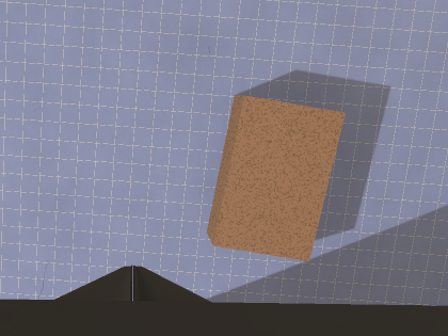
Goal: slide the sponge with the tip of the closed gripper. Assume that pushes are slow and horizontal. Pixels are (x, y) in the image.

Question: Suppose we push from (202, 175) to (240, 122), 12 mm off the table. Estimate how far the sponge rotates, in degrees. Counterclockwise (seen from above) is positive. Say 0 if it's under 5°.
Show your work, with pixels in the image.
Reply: In the image, it goes mostly up.
The center of mass is at (271, 176).
The push's line passes left of the center of mass.
Pushing up, left of the center of mass, turns it clockwise.
Answer: -14
